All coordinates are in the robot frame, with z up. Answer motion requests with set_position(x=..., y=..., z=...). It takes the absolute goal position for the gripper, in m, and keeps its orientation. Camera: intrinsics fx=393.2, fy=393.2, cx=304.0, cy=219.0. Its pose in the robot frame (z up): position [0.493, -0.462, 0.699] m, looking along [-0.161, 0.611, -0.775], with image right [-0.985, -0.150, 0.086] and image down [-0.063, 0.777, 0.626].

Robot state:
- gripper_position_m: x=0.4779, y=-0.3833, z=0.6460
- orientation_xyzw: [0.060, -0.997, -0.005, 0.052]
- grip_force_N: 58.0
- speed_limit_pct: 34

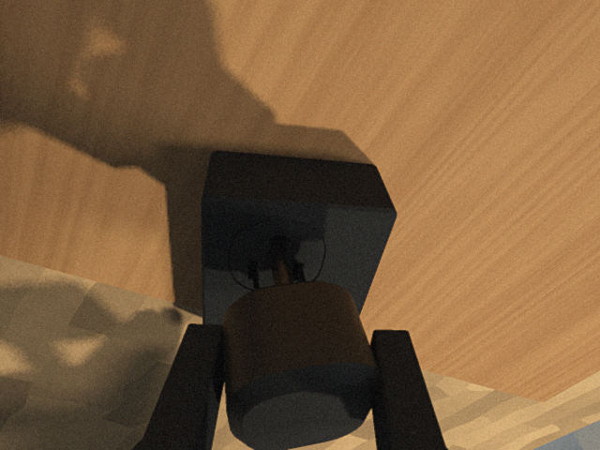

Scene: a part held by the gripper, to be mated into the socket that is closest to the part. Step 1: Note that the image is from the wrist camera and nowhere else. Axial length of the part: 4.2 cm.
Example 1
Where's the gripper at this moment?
x=0.4779, y=-0.3833, z=0.6460

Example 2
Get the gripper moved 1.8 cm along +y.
set_position(x=0.4779, y=-0.3653, z=0.6460)

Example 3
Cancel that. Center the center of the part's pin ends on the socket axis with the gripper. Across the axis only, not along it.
set_position(x=0.4779, y=-0.3832, z=0.6460)
